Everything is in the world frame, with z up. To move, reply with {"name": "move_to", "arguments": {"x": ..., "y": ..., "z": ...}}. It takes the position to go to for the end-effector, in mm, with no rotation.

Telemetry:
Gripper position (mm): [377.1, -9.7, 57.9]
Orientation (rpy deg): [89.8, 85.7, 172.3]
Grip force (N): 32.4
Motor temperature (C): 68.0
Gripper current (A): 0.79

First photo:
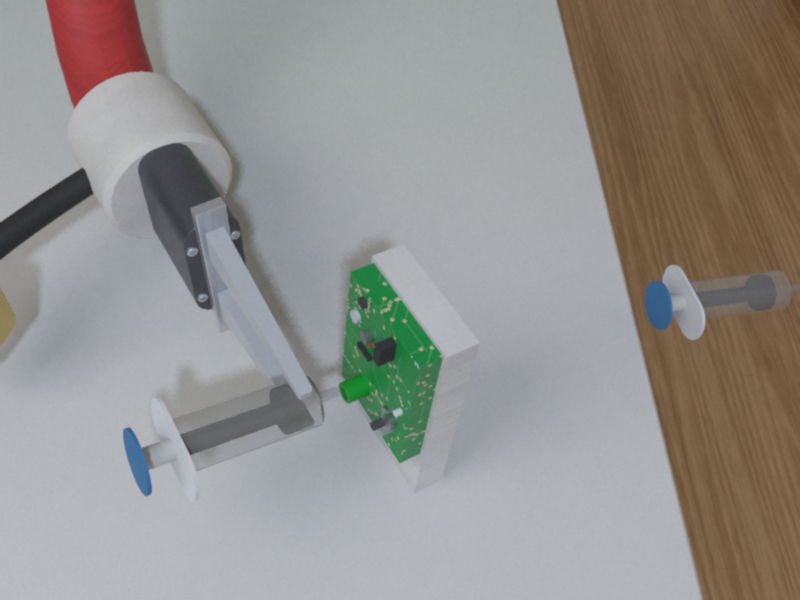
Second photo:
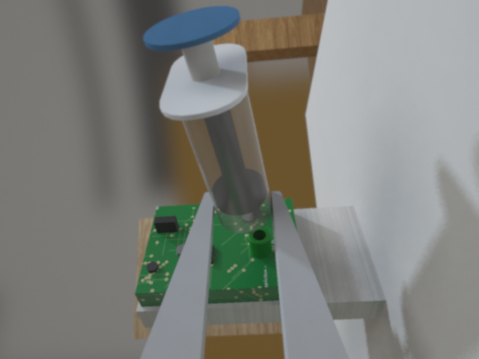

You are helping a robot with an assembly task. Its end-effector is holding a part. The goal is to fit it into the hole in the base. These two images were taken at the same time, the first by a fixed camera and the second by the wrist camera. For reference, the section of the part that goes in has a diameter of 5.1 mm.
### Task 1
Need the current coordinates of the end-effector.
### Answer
[377.1, -9.7, 57.9]
